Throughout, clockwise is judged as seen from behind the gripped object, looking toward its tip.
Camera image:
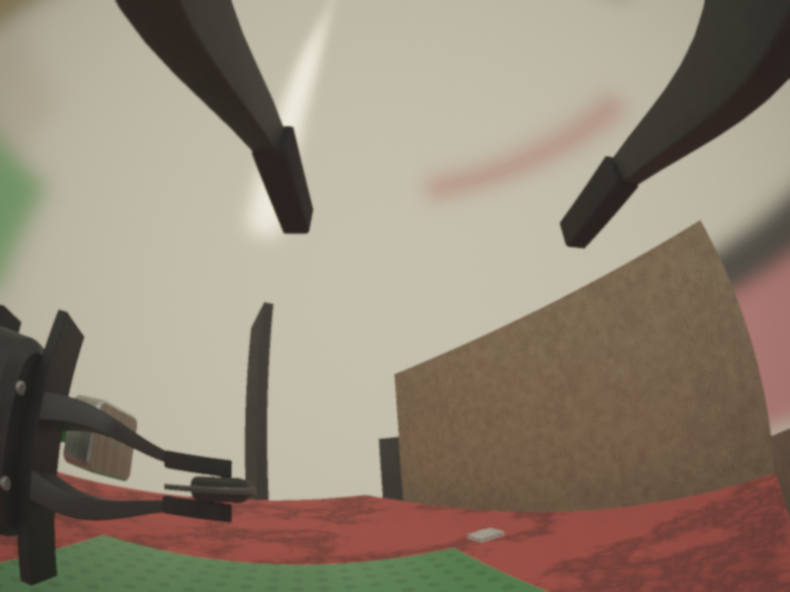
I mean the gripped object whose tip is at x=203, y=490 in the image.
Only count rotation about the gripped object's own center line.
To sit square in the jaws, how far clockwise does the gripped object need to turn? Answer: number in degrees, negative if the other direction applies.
-4
